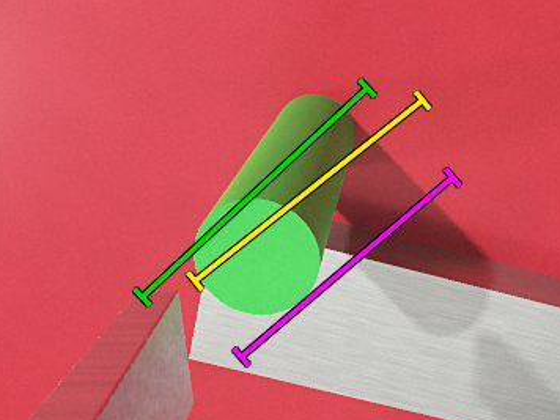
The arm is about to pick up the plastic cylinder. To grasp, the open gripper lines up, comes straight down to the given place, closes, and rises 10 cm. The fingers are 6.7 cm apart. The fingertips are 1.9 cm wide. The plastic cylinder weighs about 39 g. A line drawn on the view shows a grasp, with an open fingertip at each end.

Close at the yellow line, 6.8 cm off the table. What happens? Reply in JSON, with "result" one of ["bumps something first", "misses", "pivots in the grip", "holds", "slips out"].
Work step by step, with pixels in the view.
Open fingertips: (194, 281) and (422, 100)
Way in: clear.
The fingers overlap it by 2.8 cm from their tips.
Width at the pads: 2.5 cm
Once gripped, the pads press on it head-on.
Weight: about 39 g
Center of mass: (292, 181), 0.1 cm horizontally from the middle of where it's gripped
The pads can hold that.
Answer: {"result": "holds"}
